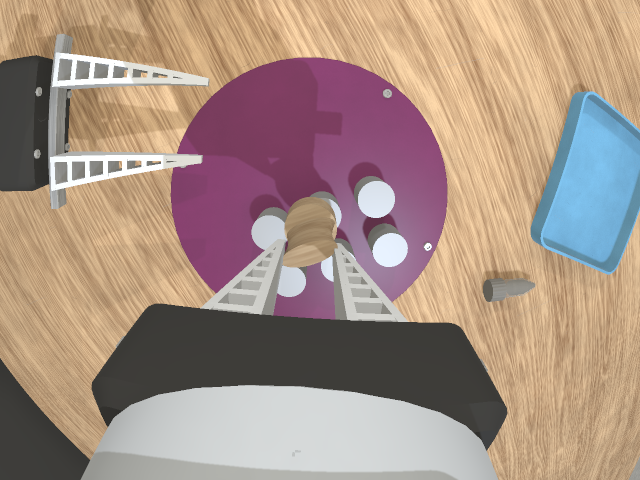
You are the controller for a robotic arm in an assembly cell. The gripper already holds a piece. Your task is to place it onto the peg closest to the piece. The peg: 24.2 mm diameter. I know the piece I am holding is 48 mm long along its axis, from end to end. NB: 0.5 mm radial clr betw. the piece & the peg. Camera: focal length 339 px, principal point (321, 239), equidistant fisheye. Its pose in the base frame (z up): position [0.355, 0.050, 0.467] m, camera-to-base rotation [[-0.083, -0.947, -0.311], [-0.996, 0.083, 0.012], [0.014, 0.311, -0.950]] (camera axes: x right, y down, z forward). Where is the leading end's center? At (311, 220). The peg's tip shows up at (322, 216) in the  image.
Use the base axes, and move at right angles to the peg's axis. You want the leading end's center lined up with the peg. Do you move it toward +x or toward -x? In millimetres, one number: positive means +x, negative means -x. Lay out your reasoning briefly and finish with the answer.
Move to the right ≈ 7.1 mm, along [-0.08, -1.00, 0.00]
Move toward the bottom of the picture ≈ 0.1 mm, along [-1.00, 0.08, 0.00]
x: 7.1 × -0.08 + 0.1 × -1.0 = -0.7 mm
Answer: -0.7
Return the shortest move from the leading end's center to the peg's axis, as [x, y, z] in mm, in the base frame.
[-0.7, -7.0, 0.0]
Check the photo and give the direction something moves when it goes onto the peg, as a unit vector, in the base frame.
[0.00, 0.00, -1.00]
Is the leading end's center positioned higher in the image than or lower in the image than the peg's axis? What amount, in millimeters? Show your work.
Leading end at (311, 220), peg at (322, 216)
Gap along the axis ≈ 10.2 mm
Pushed straight on, it lands at (311, 216)
Its miss has a component of 0.2 px toward the top of the picture
Scale that way ≈ 1.52 px/mm
Offset = 0.2 / 1.52 = 0.1 mm
Answer: 0.1 mm higher
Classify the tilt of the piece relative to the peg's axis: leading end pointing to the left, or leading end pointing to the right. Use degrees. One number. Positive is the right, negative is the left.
0
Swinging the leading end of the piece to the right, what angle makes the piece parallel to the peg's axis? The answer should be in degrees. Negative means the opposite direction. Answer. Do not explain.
0
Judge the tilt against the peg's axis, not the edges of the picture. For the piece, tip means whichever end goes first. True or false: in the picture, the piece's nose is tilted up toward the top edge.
True
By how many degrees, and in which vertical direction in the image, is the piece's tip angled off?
5° up
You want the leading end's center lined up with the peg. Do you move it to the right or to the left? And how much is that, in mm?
7.1 mm right
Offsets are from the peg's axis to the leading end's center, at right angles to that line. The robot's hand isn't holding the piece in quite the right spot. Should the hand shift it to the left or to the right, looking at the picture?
It should shift it to the right.
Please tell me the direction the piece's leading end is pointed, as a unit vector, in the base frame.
[0.08, -0.01, -1.00]
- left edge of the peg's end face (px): (303, 216)
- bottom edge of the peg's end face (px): (322, 234)
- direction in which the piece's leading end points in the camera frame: [-0.01, -0.39, 0.92]
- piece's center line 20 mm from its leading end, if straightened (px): (310, 229)
